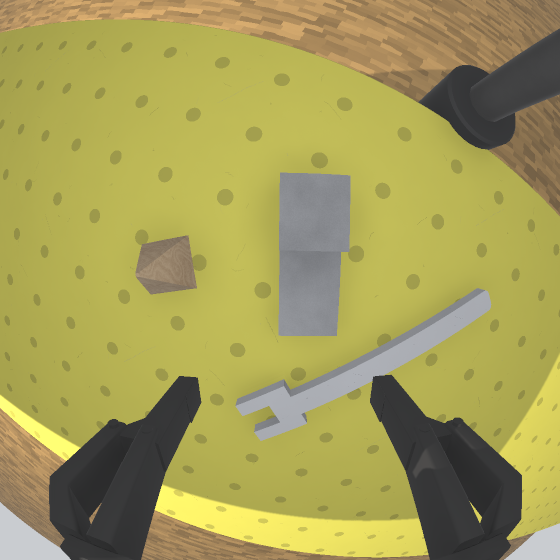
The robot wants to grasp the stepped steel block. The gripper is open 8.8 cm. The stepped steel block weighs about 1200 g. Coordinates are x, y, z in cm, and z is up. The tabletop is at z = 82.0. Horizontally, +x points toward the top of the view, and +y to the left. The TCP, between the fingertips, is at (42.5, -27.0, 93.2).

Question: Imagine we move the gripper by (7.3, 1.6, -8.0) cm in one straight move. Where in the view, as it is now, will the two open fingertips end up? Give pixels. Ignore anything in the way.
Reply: (204, 241) and (325, 239)

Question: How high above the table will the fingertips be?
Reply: 3.2 cm

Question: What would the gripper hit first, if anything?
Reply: The stepped steel block

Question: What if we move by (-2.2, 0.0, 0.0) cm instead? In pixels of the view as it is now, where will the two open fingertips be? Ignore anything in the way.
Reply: (204, 422) and (366, 422)

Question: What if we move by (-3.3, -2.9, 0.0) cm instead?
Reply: (257, 441) and (409, 432)

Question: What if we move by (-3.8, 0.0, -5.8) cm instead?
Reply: (225, 393) and (344, 393)

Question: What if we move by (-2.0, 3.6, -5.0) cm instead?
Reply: (173, 374) and (296, 379)
